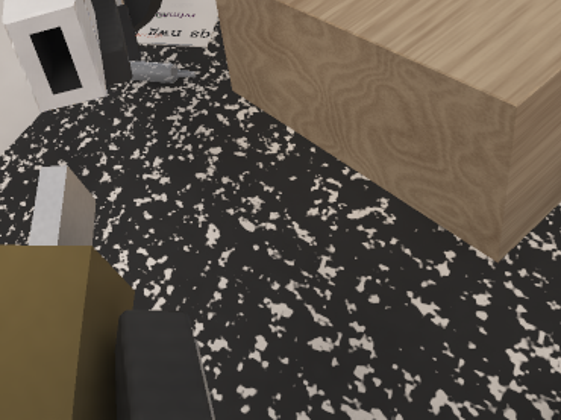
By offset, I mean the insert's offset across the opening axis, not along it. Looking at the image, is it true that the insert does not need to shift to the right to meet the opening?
Yes
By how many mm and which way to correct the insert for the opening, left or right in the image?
1 mm left
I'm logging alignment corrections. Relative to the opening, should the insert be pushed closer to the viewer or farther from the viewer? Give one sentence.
It should be pushed closer to the viewer.
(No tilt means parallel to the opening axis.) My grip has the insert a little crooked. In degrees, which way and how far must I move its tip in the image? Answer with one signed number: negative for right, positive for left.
9°
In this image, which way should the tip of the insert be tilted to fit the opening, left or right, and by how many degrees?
Left, 9 degrees
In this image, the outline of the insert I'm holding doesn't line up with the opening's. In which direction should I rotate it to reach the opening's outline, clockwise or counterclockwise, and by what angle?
Clockwise, 5°.
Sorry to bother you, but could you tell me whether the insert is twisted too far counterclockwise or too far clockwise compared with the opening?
Counterclockwise
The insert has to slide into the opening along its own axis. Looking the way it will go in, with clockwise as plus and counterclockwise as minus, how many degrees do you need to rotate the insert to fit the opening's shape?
+5°
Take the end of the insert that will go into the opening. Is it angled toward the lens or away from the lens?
Toward the lens
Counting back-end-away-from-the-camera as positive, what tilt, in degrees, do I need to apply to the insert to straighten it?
-19 degrees
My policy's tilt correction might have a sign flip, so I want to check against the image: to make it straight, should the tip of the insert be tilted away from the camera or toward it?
The tip should be tilted away from the camera.
